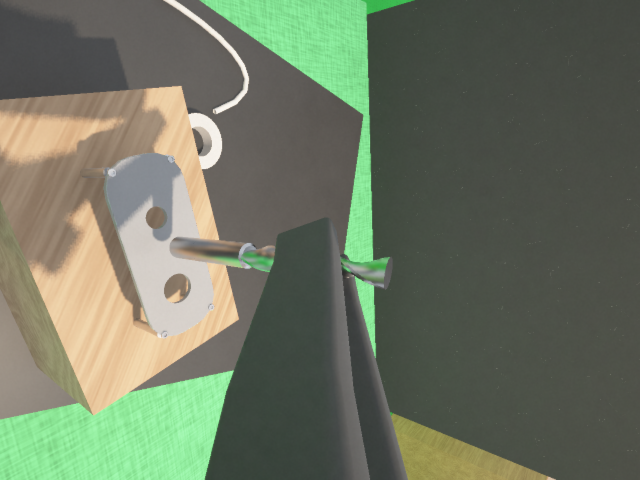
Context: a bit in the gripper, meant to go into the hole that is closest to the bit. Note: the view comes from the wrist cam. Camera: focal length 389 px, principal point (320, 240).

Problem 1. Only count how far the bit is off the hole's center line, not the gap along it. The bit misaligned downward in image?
Yes

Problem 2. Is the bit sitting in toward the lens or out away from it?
out

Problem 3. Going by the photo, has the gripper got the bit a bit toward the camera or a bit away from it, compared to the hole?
A bit away from the camera, 6 mm.

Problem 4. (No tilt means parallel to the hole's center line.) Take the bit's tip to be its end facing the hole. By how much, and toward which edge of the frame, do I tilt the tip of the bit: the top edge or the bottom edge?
2° toward the top edge

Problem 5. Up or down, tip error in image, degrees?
Down 2°

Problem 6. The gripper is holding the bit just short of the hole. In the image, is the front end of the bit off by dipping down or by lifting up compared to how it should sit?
down
